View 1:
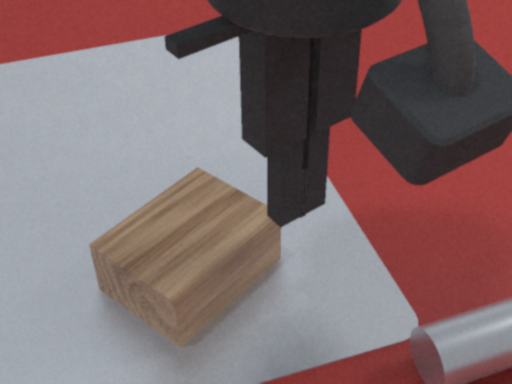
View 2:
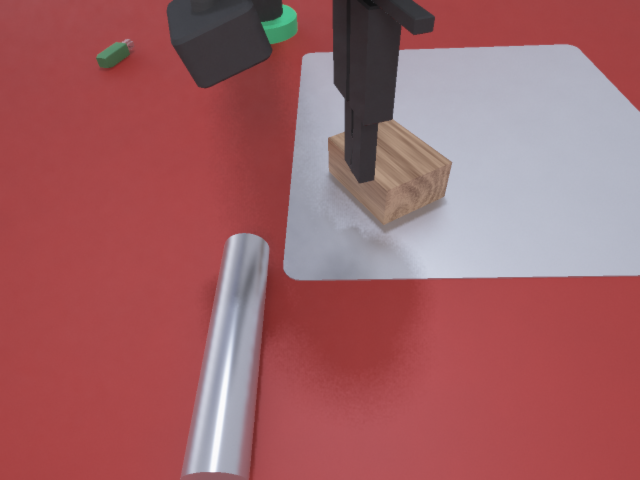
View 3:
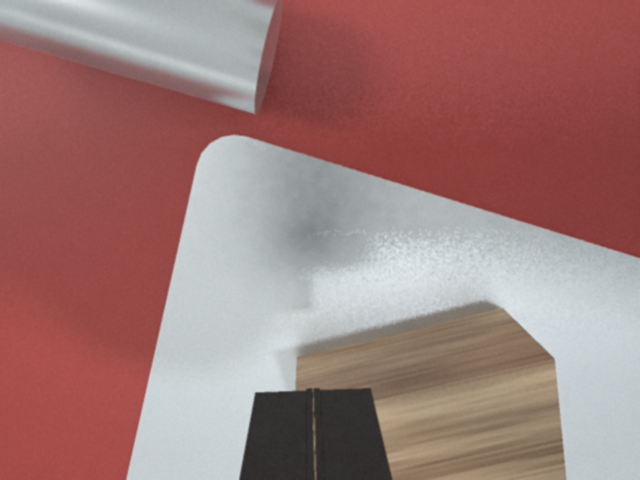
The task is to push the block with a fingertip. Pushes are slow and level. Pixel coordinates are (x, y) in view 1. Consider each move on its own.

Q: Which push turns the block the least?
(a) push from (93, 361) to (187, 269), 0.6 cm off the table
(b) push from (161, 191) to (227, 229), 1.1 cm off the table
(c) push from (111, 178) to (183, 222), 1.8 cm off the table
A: (a)
